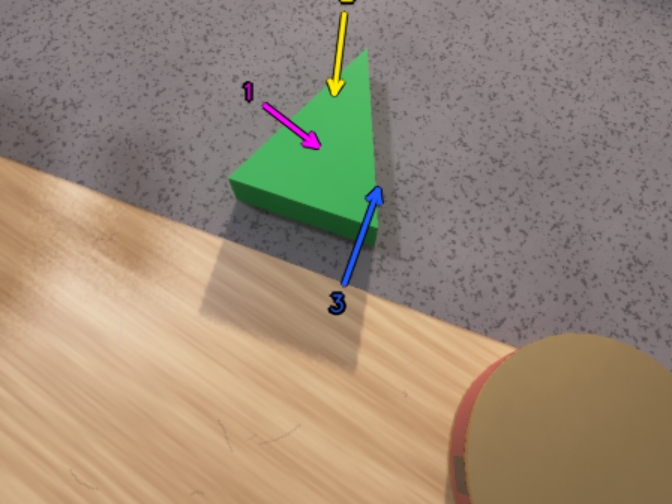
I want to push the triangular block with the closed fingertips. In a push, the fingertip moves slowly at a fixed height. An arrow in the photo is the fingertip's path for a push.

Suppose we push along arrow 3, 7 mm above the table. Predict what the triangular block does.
It slides, and turns counterclockwise by about 30° (seen from above).
